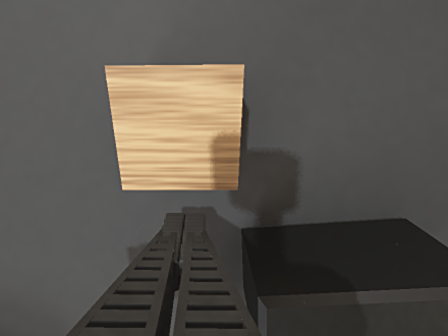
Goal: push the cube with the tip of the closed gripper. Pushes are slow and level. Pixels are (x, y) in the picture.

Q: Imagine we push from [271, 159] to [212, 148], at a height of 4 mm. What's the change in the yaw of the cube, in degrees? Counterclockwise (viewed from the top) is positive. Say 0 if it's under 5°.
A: -25
